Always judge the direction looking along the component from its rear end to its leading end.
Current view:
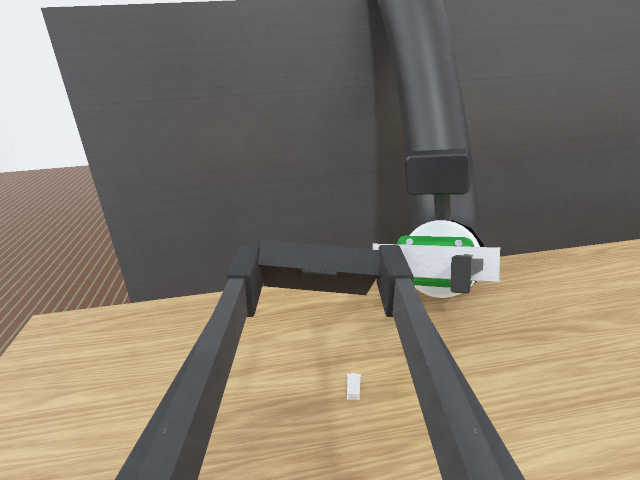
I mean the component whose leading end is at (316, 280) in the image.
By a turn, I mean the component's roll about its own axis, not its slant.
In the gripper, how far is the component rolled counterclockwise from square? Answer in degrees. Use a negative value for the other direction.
-4
